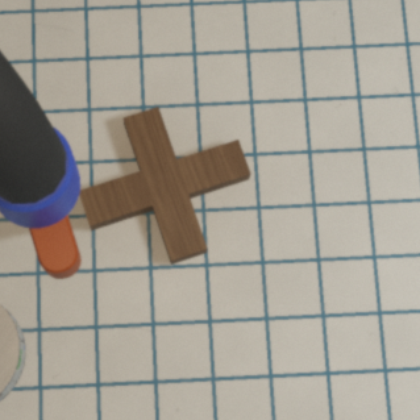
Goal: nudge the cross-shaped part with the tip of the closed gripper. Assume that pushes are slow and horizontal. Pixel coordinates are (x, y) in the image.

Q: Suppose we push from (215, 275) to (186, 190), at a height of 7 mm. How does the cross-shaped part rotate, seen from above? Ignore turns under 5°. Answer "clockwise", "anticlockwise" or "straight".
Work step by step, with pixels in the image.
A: In the image, it goes mostly up.
The center of mass is at (164, 185).
The push's line passes right of the center of mass.
Pushing up, right of the center of mass, turns it counterclockwise.
Answer: anticlockwise
